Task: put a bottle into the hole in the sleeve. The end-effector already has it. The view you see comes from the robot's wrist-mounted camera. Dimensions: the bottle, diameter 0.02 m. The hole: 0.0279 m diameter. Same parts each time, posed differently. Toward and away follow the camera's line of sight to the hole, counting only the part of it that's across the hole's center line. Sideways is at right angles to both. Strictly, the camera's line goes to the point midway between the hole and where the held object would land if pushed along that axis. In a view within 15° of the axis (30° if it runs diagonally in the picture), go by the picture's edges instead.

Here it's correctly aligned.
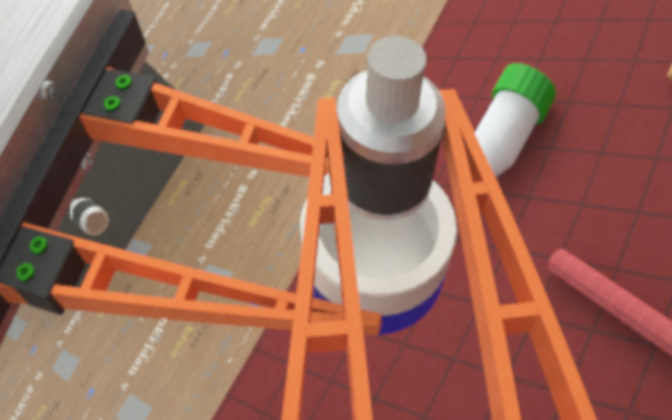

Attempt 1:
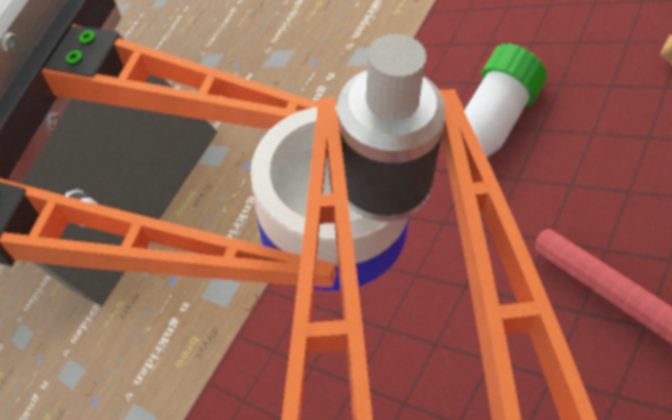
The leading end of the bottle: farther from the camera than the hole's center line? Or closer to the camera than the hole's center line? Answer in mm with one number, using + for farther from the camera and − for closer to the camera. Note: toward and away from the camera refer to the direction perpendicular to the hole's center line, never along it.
-5.9
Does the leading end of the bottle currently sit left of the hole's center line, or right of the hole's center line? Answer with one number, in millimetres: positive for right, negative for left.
10.9
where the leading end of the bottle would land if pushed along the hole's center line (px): x=382, y=193
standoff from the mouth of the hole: 2.8 mm

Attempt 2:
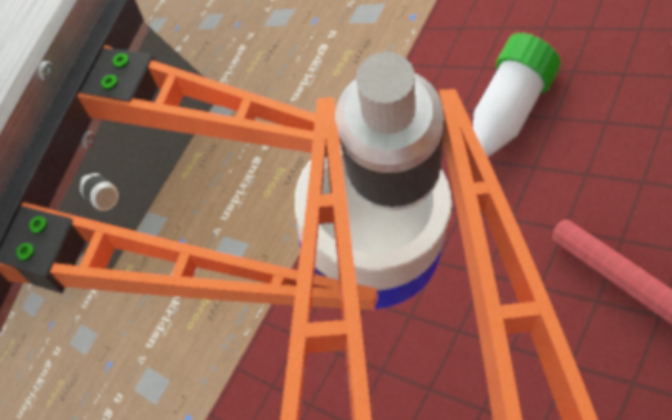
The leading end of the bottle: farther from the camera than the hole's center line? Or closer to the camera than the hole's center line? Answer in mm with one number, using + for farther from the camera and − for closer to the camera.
-0.2
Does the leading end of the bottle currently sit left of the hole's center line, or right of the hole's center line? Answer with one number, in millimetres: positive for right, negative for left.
4.2
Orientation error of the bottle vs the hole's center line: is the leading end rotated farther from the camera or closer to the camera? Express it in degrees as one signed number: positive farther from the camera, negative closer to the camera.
9
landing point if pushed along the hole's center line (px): x=391, y=200
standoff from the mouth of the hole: 13.2 mm

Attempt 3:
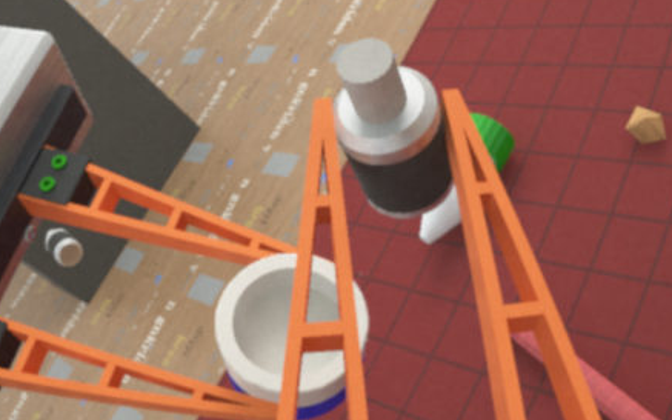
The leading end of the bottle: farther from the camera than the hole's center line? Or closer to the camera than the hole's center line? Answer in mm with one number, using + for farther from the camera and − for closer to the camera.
19.6
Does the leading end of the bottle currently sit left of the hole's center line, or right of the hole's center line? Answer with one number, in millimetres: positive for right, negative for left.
24.6
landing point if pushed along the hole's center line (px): x=398, y=252
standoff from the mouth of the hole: 32.1 mm

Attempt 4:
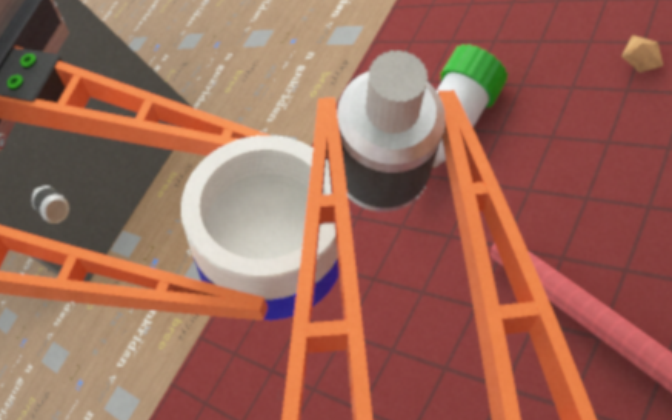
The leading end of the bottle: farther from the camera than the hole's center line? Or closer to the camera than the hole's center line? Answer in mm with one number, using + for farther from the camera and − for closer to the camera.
4.4
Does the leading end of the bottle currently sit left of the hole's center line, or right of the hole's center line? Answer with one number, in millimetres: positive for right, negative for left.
25.7
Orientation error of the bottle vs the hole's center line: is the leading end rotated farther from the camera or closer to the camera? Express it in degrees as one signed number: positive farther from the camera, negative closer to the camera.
9
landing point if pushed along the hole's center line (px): x=380, y=184
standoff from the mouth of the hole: 5.2 mm

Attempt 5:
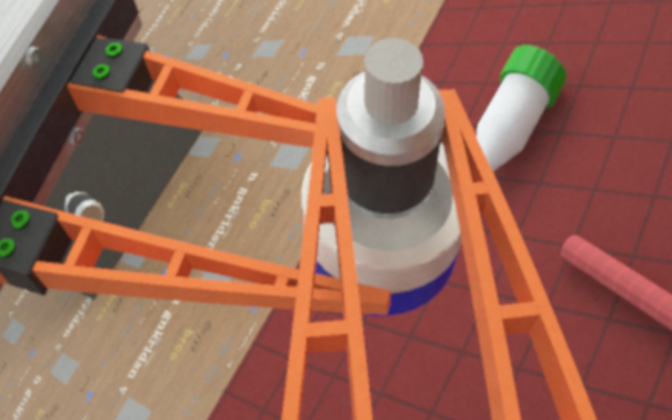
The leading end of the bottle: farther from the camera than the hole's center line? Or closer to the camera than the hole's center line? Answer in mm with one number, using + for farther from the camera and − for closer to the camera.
2.2
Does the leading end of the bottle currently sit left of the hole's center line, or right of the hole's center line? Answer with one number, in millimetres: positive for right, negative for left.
-0.5
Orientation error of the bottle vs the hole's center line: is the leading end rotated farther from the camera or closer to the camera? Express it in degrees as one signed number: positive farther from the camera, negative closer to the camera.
2
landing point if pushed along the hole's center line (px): x=386, y=183
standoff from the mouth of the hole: 0.5 mm

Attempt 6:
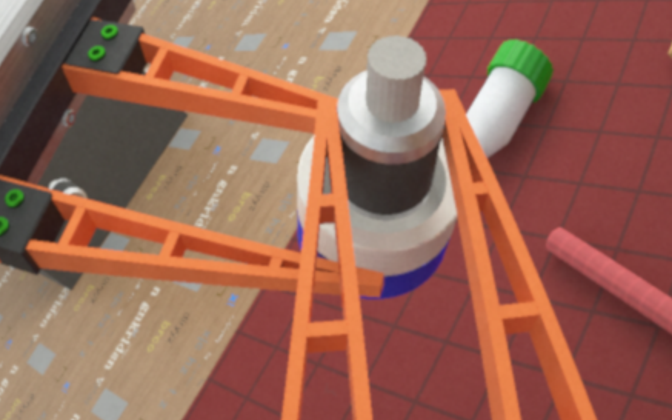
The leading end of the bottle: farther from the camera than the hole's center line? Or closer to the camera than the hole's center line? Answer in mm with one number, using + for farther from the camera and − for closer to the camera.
-2.2
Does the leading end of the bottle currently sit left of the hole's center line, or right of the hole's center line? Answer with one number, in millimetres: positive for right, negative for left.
0.6
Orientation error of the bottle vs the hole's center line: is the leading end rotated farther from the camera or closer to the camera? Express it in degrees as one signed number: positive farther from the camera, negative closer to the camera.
0
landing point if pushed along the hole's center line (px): x=383, y=185
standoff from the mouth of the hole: 0.4 mm

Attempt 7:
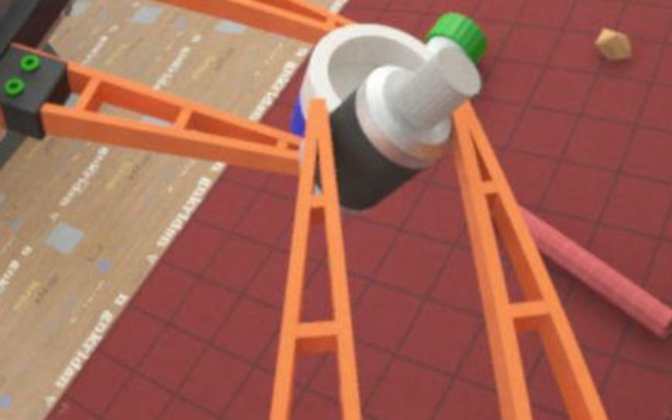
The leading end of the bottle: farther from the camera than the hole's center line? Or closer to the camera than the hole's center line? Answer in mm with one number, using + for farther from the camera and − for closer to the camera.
-34.2
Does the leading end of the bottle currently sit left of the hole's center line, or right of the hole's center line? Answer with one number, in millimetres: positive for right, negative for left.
-1.0
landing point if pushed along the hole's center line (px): x=331, y=184
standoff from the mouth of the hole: 3.7 mm
